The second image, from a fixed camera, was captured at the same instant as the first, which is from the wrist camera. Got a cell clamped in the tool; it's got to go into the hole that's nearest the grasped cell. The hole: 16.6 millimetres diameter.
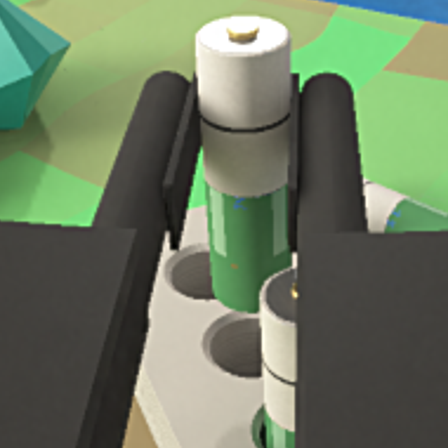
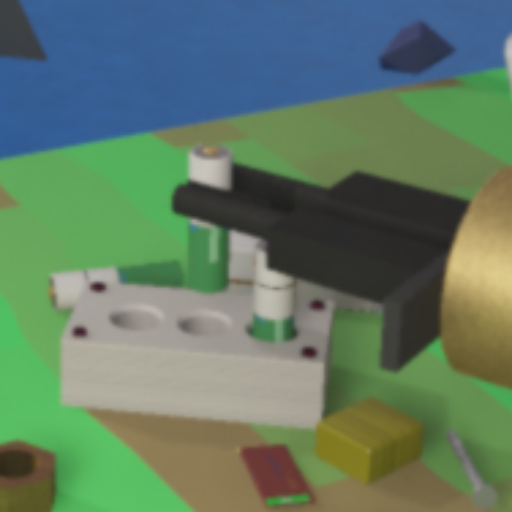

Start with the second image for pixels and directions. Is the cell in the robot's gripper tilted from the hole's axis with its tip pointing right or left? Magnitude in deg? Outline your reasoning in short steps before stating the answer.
Tip at x=207, y=285
50 mm back along its center line: x=211, y=151
If it were straight, that would be at x=211, y=151
The difference has a component of 0.0 px left
At about 3.0 px/mm, that's 0.0 / 3.0 = 0.0 mm
Its tail end leans asin(0.0 / 50) = 0° that way
Answer: 0 degrees
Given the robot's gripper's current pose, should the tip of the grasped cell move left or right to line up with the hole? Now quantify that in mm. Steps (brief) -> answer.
Tip at x=207, y=285, hole at x=204, y=323
Gap along the axis ≈ 14.9 mm
Pushed straight in, it lands at x=207, y=323
Its miss has a component of 2.7 px right
Scale that way ≈ 2.89 px/mm
Offset = 2.7 / 2.89 = 0.9 mm
Answer: left, 0.9 mm
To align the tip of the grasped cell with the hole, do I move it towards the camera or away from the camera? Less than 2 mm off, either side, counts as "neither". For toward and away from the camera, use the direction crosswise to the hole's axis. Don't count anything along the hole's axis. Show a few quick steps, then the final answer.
The second image: tip at x=207, y=285, hole at x=204, y=323
The first image: tip at x=252, y=287, hole at x=253, y=342
Let g be the gap along the axis, d the offset away from the second image's camera, and s the offset to the right in the second image
s ≈ 0.9 mm
In the second image it looks 13.2 mm out along the axis: 0.88 g + 0.47 d = 13.2
In the first image it looks 0.5 mm across the axis (right is positive): 0.89 d + 0.46 s = 0.5
Solving: g = 14.9 mm, d = 0.1 mm
Answer: neither
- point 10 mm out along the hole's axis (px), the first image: x=251, y=304
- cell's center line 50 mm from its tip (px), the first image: x=242, y=33
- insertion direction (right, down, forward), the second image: [0.00, 0.92, 0.38]
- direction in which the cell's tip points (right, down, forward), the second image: [0.00, 0.92, 0.38]
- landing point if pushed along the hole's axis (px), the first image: x=255, y=344
